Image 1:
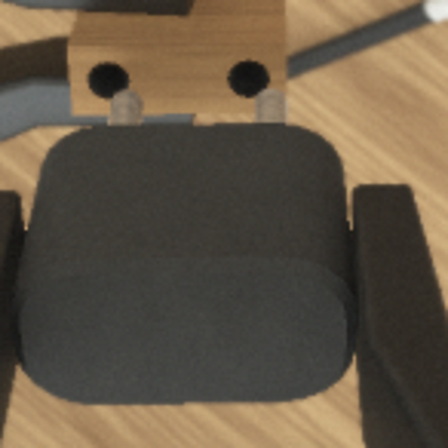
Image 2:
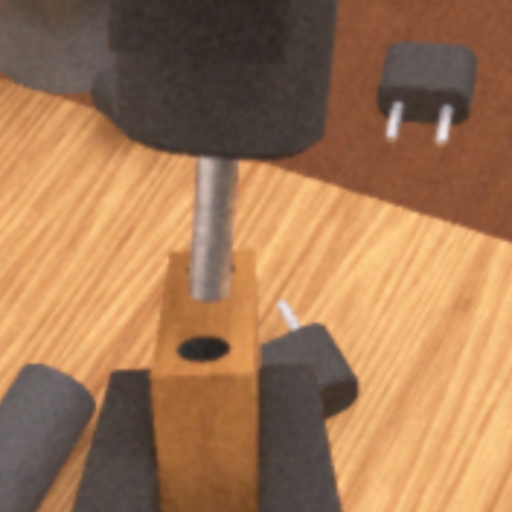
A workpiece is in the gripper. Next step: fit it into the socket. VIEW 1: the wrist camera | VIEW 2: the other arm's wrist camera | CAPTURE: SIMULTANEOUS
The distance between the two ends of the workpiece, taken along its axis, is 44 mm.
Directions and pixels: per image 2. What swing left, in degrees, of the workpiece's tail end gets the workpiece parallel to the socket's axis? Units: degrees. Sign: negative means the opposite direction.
+7
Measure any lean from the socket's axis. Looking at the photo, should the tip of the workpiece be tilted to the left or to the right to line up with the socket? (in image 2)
To the right.
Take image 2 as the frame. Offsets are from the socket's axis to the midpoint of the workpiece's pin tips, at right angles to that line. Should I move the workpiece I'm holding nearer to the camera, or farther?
I should move it nearer.
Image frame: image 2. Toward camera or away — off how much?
3 mm away from the camera.
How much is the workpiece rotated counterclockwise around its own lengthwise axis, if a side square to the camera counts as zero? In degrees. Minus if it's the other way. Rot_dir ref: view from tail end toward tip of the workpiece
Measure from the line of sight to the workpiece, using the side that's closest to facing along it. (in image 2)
-1
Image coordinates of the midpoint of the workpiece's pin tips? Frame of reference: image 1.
x=199, y=100
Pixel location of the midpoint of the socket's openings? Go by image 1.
x=178, y=80
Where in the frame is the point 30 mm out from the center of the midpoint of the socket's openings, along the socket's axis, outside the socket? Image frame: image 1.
x=164, y=199
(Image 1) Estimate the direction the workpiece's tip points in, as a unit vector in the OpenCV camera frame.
[-0.01, -0.53, 0.85]
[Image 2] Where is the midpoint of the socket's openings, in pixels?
x=207, y=306
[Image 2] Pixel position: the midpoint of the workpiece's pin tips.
x=212, y=256
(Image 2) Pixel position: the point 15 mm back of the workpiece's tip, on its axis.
x=220, y=132
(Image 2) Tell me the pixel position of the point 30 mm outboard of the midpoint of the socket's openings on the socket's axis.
x=190, y=48
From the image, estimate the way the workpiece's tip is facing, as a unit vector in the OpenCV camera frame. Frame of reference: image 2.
[-0.09, 0.90, 0.43]
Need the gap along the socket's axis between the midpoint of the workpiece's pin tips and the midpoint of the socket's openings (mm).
5
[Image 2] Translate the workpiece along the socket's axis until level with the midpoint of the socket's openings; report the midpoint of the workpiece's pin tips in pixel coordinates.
x=214, y=294
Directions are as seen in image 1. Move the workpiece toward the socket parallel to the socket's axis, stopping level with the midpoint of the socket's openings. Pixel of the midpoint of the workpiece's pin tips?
x=200, y=84
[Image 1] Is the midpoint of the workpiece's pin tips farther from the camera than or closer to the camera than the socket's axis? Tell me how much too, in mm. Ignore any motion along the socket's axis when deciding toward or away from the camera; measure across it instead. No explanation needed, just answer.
0 mm
